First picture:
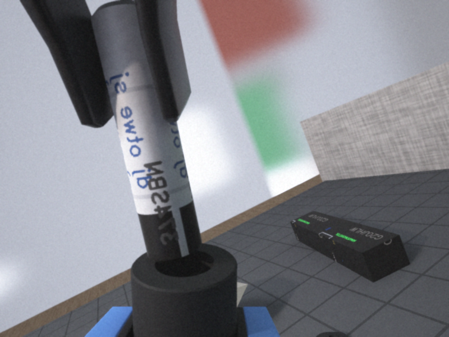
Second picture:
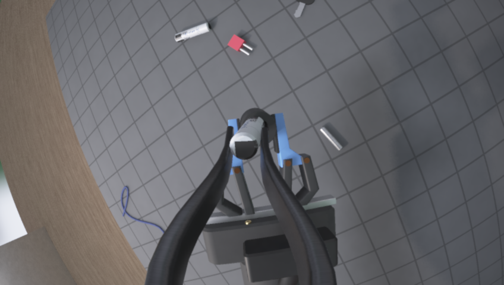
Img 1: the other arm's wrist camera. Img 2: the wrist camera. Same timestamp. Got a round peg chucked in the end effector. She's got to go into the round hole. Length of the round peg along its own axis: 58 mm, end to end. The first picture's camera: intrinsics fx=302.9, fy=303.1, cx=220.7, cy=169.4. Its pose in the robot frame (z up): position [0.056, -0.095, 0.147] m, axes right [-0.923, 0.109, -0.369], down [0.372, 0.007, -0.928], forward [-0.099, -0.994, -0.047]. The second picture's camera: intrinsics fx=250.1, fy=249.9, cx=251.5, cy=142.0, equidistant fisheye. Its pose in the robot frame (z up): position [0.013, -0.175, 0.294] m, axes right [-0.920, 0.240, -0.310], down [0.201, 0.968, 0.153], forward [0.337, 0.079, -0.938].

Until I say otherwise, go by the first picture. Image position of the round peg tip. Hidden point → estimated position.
(176, 252)
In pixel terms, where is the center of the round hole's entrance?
(184, 262)
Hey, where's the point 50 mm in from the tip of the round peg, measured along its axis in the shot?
(130, 46)
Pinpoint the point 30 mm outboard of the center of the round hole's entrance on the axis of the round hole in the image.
(182, 137)
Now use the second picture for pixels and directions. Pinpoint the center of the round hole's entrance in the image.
(259, 129)
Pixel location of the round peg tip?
(255, 125)
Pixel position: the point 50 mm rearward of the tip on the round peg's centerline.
(245, 143)
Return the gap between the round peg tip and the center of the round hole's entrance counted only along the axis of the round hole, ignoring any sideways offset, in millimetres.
1.1 mm
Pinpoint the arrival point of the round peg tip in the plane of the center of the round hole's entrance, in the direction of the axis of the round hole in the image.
(255, 125)
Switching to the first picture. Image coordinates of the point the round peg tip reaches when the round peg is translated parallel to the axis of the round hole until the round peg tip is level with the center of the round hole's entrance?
(176, 256)
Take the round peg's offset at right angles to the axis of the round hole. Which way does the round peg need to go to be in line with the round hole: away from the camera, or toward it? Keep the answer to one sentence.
It needs to go toward the camera.
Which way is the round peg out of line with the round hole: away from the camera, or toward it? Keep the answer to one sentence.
It is out of line away from the camera.
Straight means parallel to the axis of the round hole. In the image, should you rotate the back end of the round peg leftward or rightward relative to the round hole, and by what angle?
Rightward, 11°
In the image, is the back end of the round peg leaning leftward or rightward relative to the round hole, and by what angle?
Leftward, 11°
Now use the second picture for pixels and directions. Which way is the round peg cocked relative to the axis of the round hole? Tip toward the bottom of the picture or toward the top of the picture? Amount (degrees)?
Up, 2 degrees
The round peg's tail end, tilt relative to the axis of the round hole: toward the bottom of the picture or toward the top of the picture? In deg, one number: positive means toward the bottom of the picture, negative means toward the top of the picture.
2
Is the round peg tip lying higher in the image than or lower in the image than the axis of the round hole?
Higher
